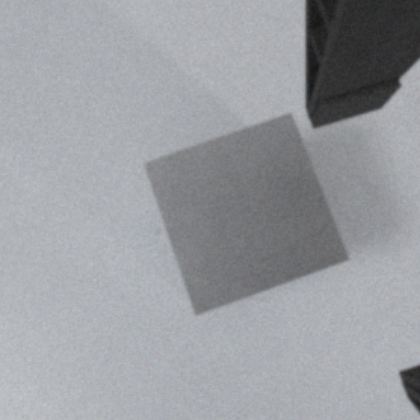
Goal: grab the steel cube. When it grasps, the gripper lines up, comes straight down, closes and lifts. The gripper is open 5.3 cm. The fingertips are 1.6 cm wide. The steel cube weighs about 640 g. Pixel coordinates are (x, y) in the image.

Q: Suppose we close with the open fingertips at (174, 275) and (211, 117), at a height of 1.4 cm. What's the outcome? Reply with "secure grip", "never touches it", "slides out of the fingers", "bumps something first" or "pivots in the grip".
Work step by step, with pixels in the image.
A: Way in: a finger hits the steel cube at (192, 284).
Answer: bumps something first
